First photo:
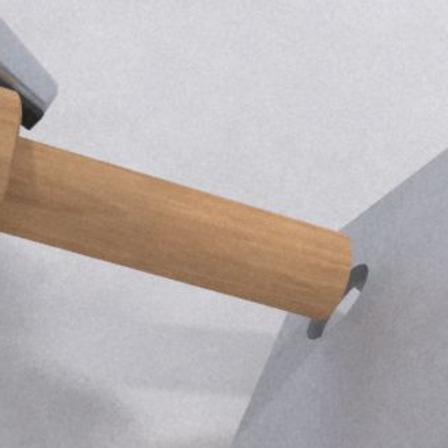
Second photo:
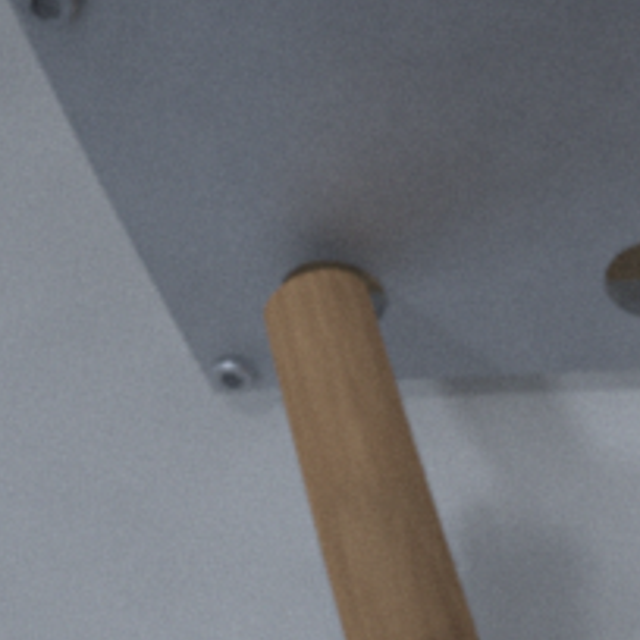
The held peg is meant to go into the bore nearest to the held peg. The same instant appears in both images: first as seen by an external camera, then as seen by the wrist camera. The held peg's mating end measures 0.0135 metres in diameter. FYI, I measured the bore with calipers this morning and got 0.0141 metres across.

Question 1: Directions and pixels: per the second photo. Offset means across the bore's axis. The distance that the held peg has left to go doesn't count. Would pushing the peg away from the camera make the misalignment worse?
No

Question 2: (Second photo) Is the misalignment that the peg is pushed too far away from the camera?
No

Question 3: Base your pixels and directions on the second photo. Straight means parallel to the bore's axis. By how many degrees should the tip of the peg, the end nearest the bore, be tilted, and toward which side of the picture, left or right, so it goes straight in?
21° to the right

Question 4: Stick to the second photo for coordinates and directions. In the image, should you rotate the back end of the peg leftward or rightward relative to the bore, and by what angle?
Leftward, 21°

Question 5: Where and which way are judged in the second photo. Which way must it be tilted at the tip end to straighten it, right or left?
right

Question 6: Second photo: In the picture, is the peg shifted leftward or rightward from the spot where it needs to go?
It's shifted leftward.
